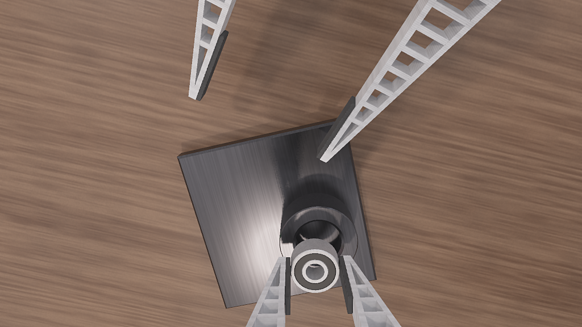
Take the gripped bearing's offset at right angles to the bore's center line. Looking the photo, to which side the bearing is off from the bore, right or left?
Left

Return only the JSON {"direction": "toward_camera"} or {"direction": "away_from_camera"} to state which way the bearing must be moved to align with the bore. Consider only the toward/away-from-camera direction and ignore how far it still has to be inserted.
{"direction": "toward_camera"}
